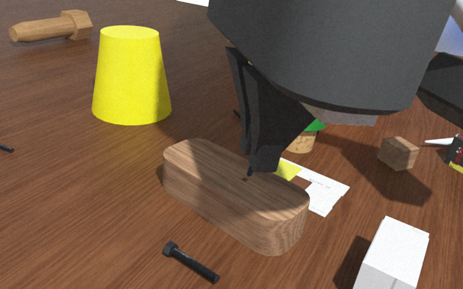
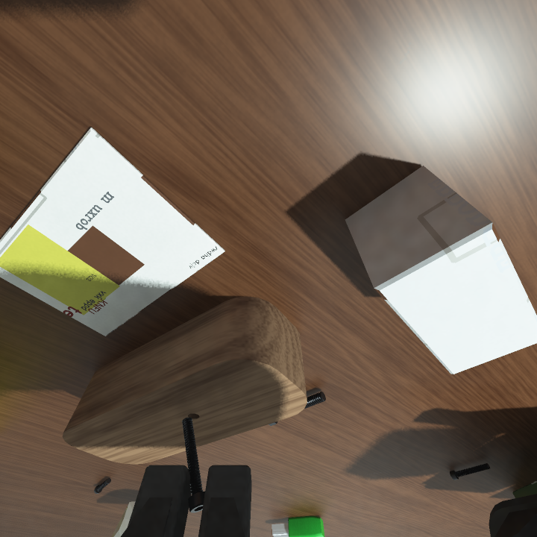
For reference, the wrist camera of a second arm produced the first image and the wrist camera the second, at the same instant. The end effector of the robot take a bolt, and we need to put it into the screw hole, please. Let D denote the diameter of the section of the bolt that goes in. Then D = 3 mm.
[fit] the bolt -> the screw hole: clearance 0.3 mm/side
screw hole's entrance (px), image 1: (244, 179)
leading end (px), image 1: (249, 174)
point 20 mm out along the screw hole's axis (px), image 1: (249, 146)
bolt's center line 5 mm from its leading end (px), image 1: (251, 168)
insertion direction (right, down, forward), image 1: [-0.10, 0.87, 0.48]
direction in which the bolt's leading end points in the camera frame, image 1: [-0.17, 0.65, 0.74]
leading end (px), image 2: (187, 419)
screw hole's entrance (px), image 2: (193, 416)
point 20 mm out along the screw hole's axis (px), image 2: (178, 495)
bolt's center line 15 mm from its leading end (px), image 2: (194, 475)
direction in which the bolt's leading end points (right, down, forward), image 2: [-0.34, -0.59, 0.74]
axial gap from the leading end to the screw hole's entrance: 2.2 mm
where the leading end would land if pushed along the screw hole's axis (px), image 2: (188, 412)
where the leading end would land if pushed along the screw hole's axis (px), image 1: (248, 177)

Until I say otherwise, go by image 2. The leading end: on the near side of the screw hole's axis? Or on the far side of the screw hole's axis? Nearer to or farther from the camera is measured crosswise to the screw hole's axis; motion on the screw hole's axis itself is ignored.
near side

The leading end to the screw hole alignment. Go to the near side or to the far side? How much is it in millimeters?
2.2 mm to the far side

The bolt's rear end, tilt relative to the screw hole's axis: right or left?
right
